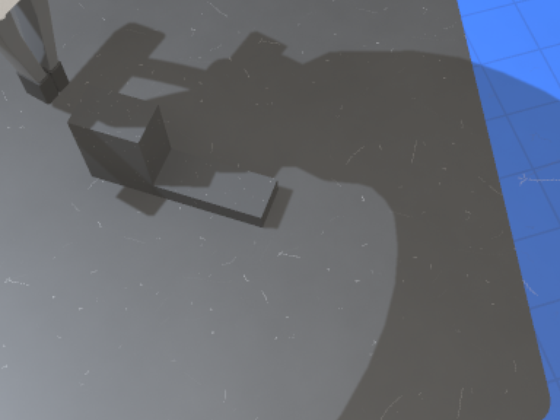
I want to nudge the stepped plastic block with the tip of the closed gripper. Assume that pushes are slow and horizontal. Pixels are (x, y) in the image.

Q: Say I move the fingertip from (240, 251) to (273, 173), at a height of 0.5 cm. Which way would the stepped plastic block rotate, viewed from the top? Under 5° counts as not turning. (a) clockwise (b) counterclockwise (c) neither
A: b
